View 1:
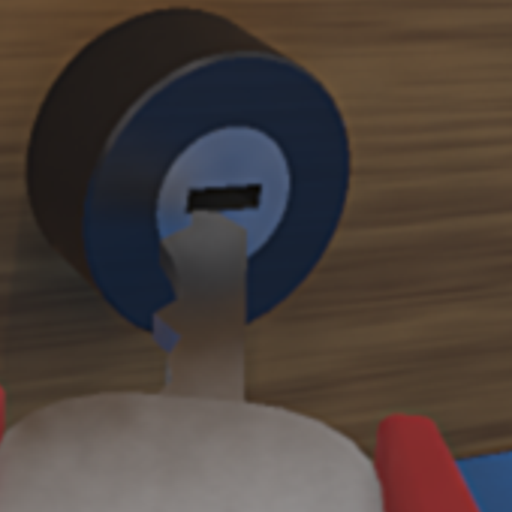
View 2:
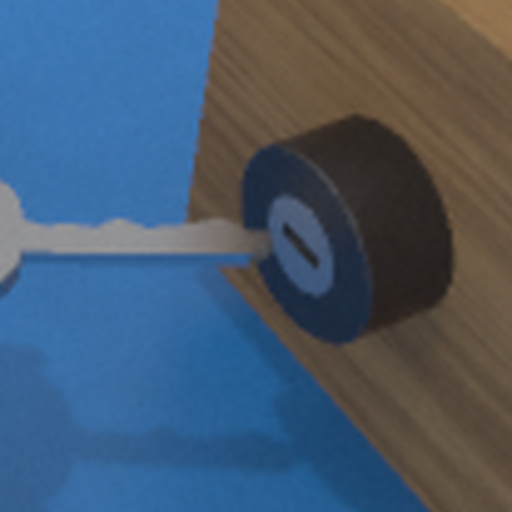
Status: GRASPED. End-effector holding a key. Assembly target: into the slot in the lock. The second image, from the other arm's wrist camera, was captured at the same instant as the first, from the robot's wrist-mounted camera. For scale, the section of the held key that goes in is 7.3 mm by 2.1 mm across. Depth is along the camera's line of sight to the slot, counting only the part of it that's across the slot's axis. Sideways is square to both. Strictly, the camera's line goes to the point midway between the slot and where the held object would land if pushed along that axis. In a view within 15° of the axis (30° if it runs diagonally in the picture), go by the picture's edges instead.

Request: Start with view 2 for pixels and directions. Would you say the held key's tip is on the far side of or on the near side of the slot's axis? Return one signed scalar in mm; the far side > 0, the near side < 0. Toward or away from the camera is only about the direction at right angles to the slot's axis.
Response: 2.7
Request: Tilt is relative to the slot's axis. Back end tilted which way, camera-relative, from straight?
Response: Away from the camera.
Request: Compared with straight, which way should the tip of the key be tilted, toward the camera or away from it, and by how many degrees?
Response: Away from the camera, 21°
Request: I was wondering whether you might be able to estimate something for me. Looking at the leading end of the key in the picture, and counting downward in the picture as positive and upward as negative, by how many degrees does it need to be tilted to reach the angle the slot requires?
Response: -22°
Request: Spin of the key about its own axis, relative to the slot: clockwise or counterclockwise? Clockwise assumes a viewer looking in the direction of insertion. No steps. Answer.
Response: counterclockwise
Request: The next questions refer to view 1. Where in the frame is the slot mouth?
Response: [223, 198]
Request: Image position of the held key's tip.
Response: [204, 222]
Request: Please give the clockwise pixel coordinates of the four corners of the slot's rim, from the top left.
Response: [188, 188], [262, 183], [258, 208], [184, 214]
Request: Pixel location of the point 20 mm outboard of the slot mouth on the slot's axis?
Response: [346, 297]
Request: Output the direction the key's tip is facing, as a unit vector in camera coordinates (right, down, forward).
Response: [0.05, -0.22, 0.97]
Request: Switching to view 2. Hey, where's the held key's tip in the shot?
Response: [270, 242]
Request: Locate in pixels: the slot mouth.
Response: [300, 246]
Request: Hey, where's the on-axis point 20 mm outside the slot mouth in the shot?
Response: [167, 297]
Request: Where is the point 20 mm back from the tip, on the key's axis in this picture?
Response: [113, 240]
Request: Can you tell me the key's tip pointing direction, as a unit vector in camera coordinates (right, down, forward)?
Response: [0.99, 0.00, -0.14]
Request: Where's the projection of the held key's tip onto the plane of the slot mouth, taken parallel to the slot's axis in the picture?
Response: [285, 236]
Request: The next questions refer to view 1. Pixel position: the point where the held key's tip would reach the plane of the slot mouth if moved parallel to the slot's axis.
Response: [192, 212]
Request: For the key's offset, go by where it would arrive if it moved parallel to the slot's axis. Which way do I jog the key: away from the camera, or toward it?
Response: away
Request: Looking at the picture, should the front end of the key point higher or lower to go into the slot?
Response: lower
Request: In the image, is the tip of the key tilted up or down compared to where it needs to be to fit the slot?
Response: up
